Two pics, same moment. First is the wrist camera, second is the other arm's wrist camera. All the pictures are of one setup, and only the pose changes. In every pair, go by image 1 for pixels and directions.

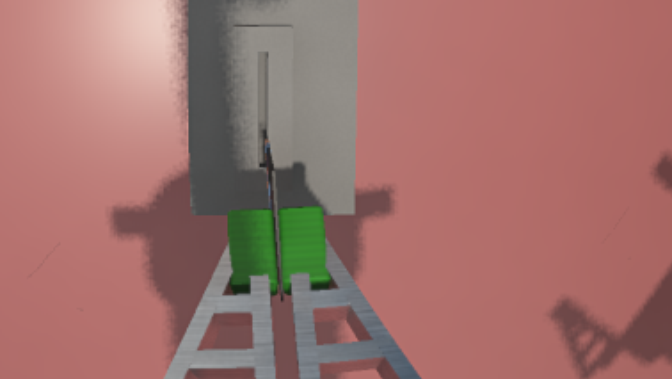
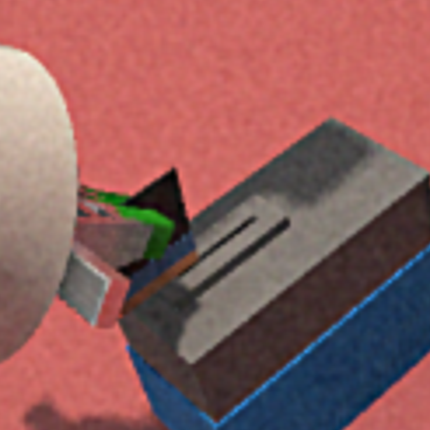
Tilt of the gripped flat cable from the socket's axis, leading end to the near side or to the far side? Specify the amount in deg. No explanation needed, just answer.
4 degrees to the far side

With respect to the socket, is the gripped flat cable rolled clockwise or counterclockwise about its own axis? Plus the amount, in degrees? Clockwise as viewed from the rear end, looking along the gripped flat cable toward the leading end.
3 degrees counterclockwise

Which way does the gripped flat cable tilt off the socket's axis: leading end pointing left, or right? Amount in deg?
2 degrees left

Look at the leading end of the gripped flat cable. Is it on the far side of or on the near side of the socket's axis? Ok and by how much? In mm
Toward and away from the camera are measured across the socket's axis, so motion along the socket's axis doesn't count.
19.9 mm to the far side

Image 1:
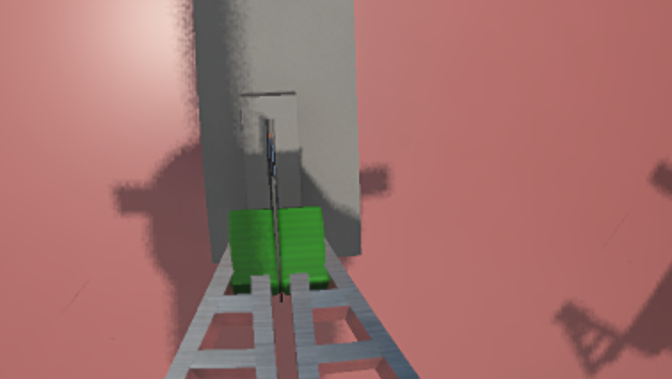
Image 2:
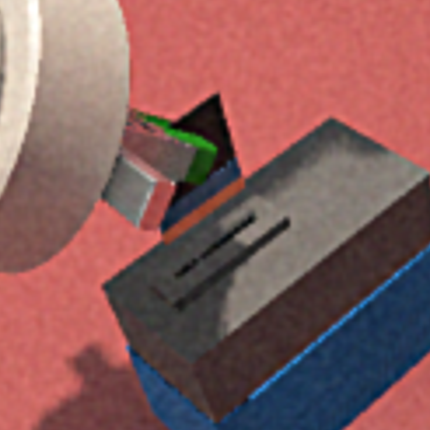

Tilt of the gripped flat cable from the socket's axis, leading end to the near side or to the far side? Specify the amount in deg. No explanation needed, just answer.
0 degrees

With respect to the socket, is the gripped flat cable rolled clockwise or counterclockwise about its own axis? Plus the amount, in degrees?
0 degrees

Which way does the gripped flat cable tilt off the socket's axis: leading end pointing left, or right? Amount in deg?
0 degrees

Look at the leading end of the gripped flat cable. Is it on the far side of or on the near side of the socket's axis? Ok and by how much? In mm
0.0 mm

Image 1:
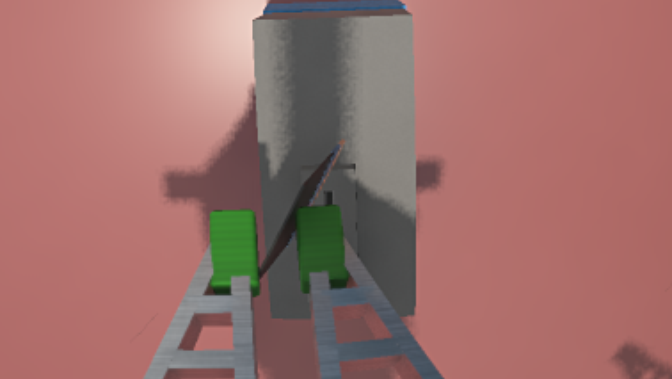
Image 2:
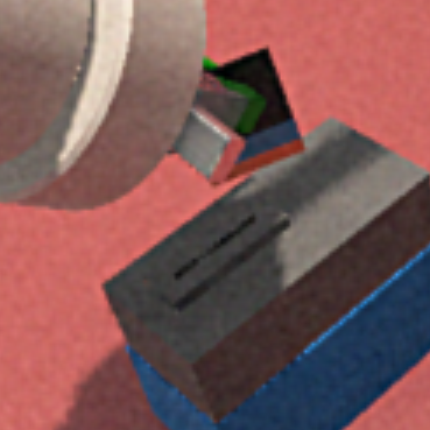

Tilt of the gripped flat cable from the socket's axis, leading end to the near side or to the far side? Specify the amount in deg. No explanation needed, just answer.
2 degrees to the near side

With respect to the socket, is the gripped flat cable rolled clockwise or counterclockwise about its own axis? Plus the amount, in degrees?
27 degrees clockwise

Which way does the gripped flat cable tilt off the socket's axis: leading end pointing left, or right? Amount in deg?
13 degrees right

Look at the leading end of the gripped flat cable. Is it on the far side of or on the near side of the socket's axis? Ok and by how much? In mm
19.5 mm to the near side

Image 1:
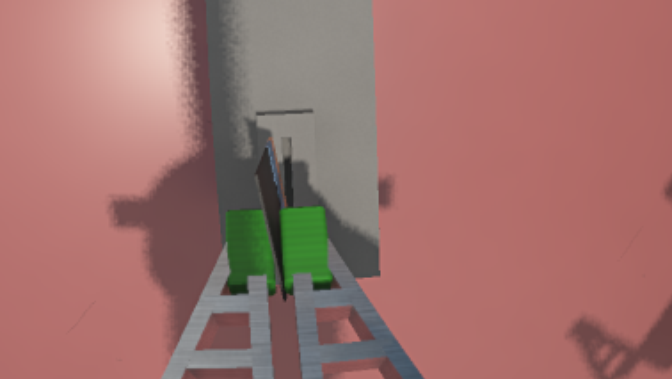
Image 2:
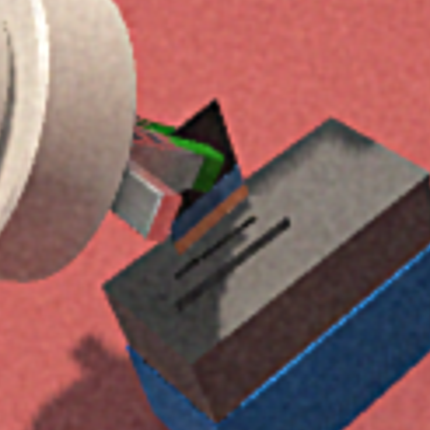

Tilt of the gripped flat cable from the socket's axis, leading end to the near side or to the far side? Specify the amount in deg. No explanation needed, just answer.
2 degrees to the far side

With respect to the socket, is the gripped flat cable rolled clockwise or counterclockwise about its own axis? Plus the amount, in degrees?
8 degrees counterclockwise

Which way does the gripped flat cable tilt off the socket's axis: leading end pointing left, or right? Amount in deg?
6 degrees right

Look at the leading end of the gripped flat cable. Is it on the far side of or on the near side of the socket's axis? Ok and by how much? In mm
2.5 mm to the near side

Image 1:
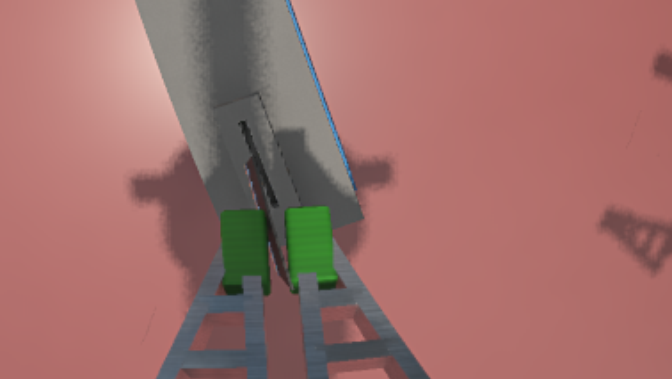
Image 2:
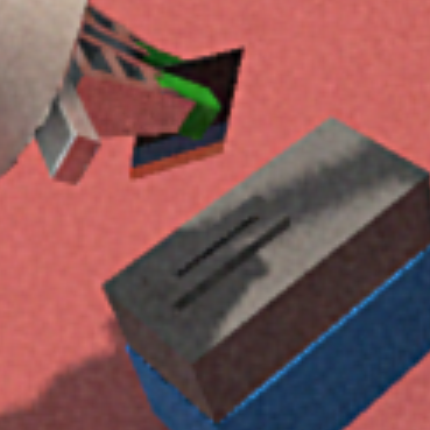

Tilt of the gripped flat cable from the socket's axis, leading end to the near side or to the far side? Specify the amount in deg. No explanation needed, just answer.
21 degrees to the far side

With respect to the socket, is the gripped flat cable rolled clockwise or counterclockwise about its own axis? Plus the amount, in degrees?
5 degrees clockwise

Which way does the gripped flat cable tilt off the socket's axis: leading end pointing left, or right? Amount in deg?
3 degrees left

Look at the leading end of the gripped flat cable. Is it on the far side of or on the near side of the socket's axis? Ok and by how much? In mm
3.0 mm to the far side

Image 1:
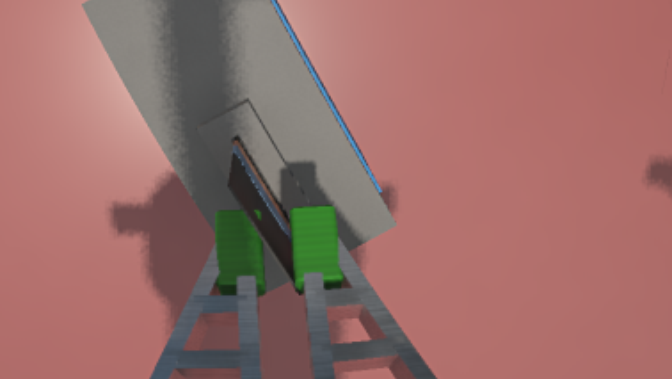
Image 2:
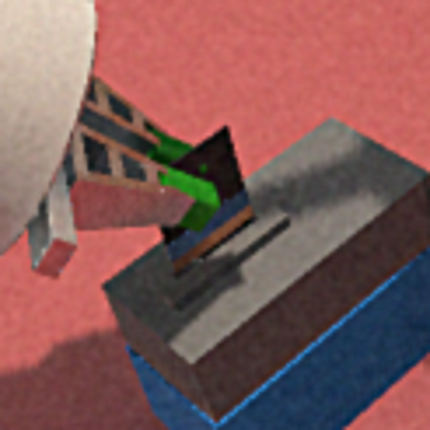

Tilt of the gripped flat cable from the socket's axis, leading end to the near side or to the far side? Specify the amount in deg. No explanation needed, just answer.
0 degrees

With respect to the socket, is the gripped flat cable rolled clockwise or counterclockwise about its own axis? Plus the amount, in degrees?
0 degrees

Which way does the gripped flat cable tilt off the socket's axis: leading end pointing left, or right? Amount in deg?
0 degrees

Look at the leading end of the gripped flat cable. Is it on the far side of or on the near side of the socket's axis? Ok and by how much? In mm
0.0 mm
